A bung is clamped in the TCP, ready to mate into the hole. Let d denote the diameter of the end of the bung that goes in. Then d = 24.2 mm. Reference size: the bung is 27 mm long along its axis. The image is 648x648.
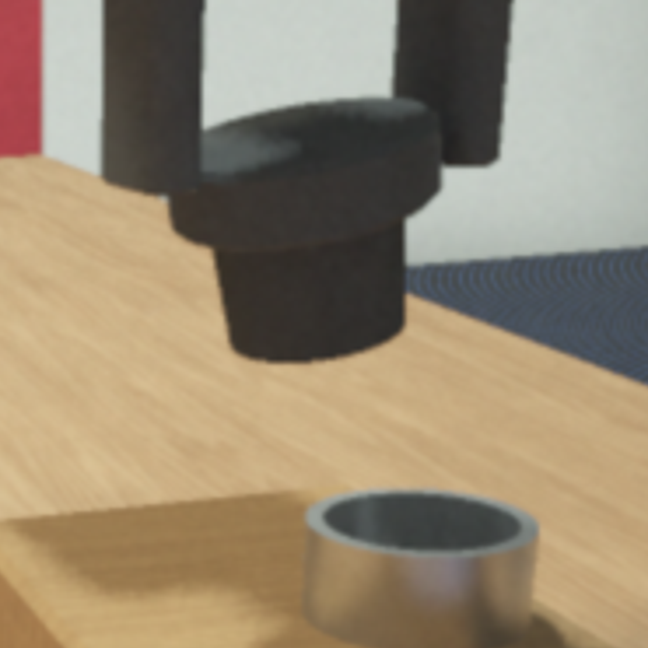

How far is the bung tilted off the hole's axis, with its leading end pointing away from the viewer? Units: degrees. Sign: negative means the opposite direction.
8
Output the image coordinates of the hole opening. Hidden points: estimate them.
(420, 520)
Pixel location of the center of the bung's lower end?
(316, 331)
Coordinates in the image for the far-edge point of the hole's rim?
(419, 492)
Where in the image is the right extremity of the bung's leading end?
(406, 322)
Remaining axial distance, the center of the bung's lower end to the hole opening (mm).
24 mm
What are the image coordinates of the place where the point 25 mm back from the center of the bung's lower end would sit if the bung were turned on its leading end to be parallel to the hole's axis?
(326, 141)
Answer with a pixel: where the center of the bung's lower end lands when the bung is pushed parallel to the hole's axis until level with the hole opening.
(307, 505)
